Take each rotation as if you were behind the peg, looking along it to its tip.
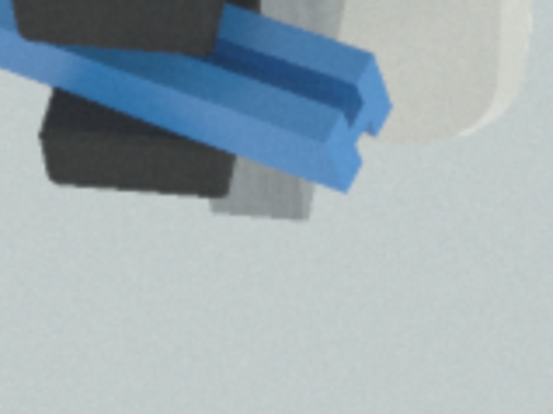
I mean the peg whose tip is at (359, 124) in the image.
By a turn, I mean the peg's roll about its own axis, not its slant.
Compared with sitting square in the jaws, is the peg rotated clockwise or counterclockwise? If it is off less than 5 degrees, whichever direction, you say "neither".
clockwise
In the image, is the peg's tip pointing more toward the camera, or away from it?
toward
